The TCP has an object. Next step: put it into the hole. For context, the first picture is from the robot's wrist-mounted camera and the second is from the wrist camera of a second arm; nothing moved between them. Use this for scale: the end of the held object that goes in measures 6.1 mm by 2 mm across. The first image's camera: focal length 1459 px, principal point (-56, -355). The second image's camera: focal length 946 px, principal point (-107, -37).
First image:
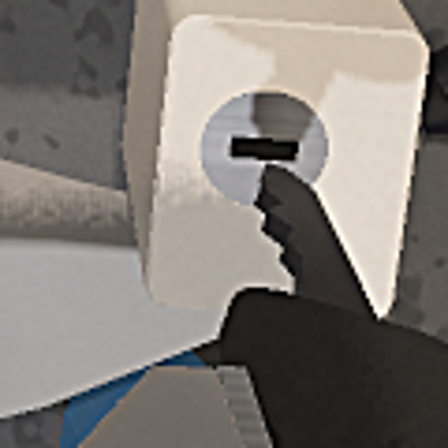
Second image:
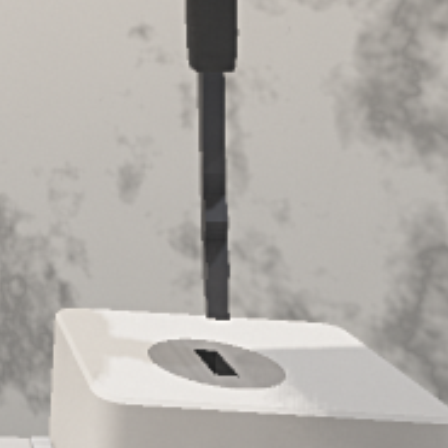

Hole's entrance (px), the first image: (263, 149)
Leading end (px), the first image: (272, 174)
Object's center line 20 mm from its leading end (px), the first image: (330, 304)
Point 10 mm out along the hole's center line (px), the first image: (284, 211)
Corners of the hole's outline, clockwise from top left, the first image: (231, 135), (299, 140), (296, 162), (228, 157)
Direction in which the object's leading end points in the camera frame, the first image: [0.00, -0.15, 0.99]
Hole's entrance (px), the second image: (215, 362)
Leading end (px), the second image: (217, 317)
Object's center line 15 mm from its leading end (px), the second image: (212, 154)
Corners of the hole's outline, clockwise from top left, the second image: (192, 349), (216, 350), (239, 377), (214, 375)
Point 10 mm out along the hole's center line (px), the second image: (219, 254)
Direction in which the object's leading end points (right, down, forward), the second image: [0.00, 1.00, -0.07]
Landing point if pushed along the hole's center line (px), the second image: (215, 362)
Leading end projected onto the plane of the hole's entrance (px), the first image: (263, 149)

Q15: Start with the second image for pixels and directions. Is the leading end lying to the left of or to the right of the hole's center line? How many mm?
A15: 0 mm

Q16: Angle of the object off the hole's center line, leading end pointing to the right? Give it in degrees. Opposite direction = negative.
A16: 4

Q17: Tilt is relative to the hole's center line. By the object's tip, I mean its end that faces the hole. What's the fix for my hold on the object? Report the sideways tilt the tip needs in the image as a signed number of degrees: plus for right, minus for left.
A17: -4°

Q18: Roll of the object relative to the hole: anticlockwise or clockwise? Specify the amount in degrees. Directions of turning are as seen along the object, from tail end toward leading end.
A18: Clockwise, 13°
